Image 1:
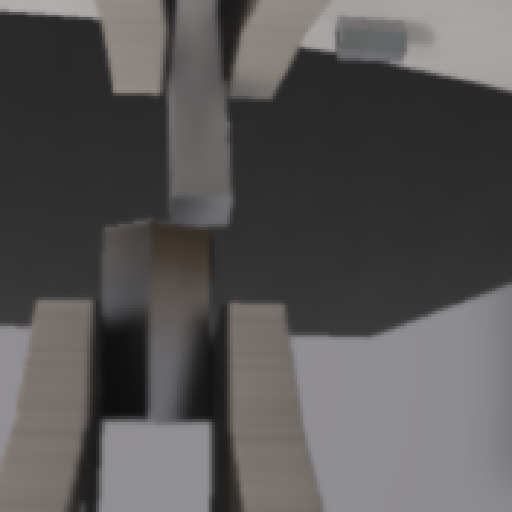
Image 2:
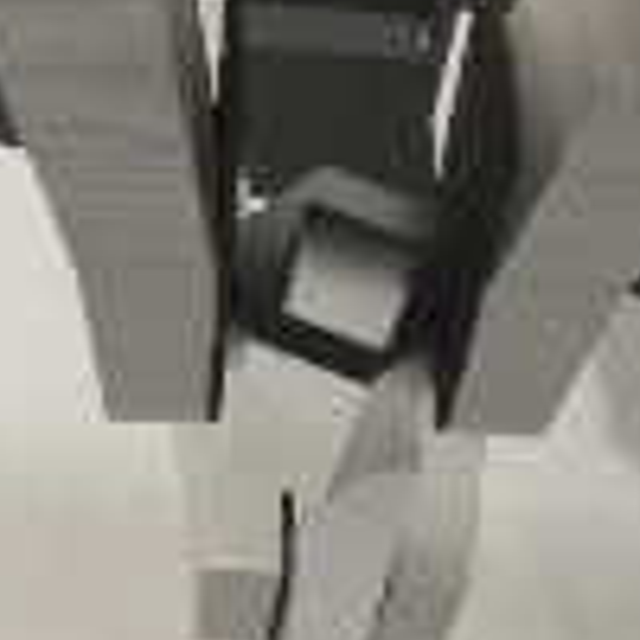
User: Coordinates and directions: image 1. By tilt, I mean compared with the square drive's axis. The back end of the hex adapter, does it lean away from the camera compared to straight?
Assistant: Yes

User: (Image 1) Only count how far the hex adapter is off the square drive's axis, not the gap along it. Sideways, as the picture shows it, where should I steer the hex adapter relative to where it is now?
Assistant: Further right

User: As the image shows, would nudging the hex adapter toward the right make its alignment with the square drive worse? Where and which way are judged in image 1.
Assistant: No
